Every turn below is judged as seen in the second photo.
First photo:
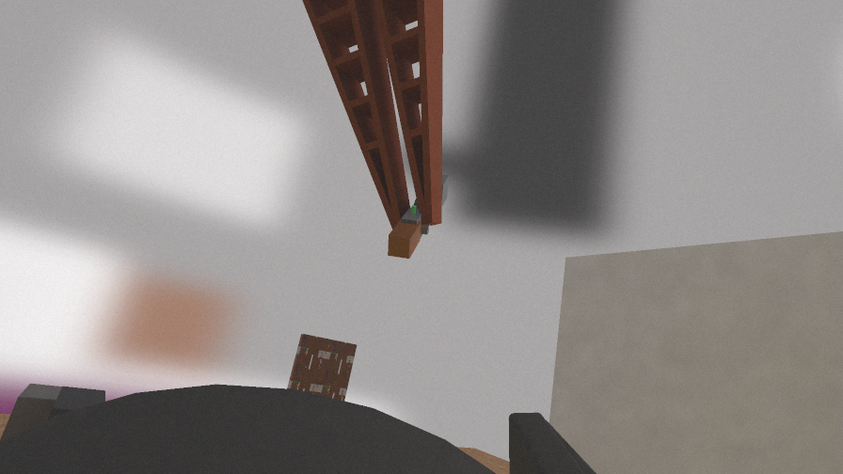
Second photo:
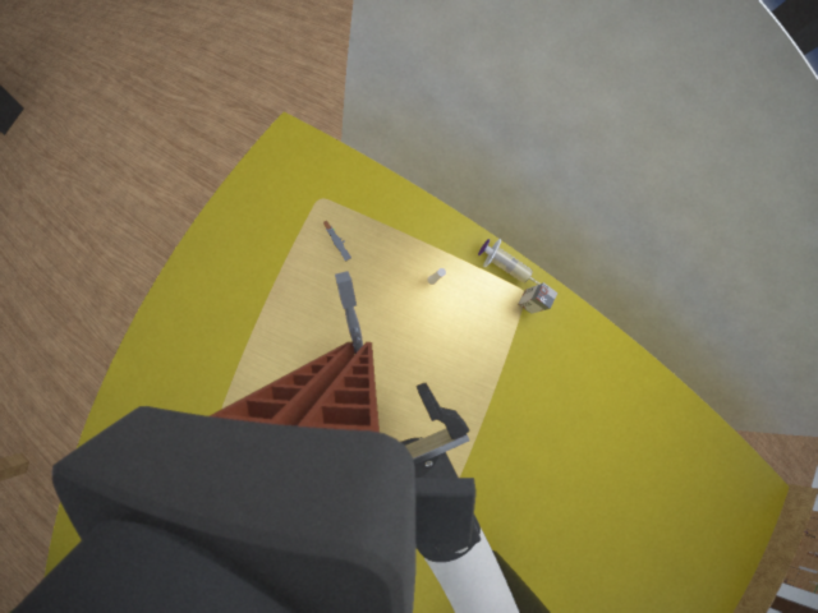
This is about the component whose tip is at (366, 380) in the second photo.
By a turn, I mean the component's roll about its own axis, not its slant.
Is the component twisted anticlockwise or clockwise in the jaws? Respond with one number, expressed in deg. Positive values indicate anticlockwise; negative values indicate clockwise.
22
